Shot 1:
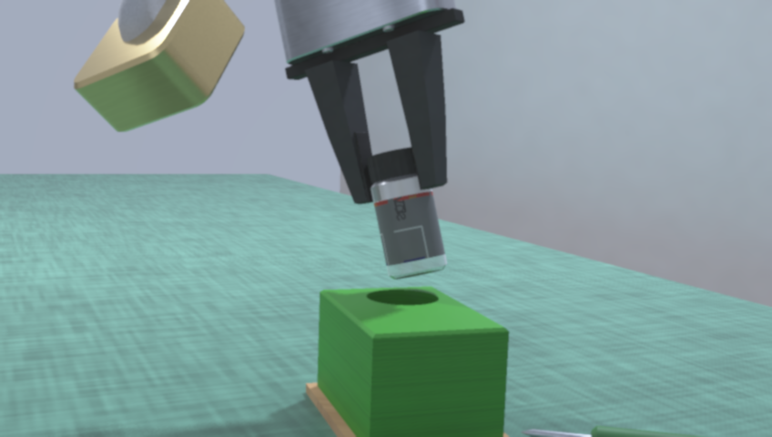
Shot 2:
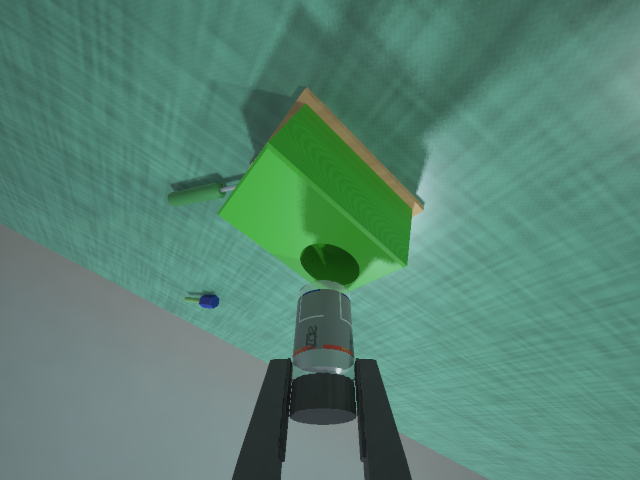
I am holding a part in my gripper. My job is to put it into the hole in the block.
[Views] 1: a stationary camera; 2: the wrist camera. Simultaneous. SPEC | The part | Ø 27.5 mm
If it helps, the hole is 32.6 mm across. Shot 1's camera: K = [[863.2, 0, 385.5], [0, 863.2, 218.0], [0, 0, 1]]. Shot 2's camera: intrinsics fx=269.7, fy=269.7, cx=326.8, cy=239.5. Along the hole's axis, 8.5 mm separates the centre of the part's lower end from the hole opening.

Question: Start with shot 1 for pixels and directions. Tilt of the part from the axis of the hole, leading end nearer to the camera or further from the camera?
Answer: nearer
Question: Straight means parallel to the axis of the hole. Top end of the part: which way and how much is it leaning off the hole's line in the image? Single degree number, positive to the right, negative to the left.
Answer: -14°
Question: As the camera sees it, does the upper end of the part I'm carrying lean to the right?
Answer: No
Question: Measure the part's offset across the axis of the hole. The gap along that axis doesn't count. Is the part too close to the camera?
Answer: No.
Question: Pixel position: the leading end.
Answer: [418, 274]
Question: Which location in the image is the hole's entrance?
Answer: [402, 297]
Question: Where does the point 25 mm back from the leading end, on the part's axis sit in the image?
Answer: [407, 221]
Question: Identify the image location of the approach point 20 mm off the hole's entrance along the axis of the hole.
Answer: [404, 253]
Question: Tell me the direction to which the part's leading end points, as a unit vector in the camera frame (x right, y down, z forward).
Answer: [0.20, 0.98, -0.02]
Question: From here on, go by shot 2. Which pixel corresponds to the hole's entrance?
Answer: [329, 265]
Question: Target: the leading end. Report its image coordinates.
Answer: [324, 293]
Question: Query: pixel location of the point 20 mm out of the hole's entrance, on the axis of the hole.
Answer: [317, 297]
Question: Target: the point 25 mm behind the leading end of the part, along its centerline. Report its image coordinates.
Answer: [323, 337]
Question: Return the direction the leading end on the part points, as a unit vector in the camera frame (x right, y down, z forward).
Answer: [0.00, -0.70, 0.71]
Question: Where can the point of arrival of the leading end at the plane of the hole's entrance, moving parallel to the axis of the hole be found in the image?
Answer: [328, 280]
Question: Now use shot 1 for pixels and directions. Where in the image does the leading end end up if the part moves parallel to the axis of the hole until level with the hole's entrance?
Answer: [417, 292]
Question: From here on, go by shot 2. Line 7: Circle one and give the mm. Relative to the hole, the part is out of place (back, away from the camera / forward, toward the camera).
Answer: Back, away from the camera, 13.1 mm
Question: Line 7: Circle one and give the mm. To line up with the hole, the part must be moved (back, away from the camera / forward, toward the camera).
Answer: Forward, toward the camera, 13.1 mm
